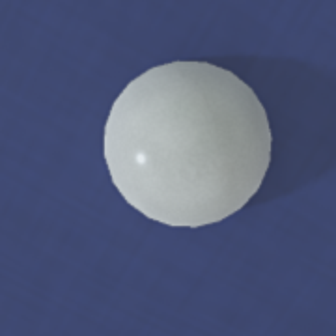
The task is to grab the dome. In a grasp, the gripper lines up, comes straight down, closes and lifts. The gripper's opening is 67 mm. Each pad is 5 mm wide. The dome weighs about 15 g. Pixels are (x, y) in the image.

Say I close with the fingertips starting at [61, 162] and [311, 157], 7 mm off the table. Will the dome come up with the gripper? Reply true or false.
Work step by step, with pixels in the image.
Way in: clear.
The fingers overlap it by 16 mm from their tips.
Width at the pads: 42 mm
Once gripped, the pads press on it about 20° from head-on.
Weight: about 15 g
Center of mass: [187, 153], 3 mm horizontally from the middle of where it's gripped
The pads can hold that.
Answer: true
